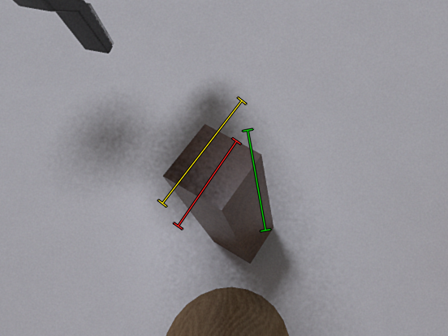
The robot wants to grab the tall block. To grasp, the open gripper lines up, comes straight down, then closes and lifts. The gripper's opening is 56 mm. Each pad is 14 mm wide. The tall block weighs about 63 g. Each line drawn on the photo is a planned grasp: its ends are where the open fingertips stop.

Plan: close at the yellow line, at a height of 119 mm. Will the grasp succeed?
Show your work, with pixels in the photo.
Open fingertips: [162, 203] and [241, 100]
Way in: clear.
Between the pads: nothing. They close 11 mm short of it.
Answer: No
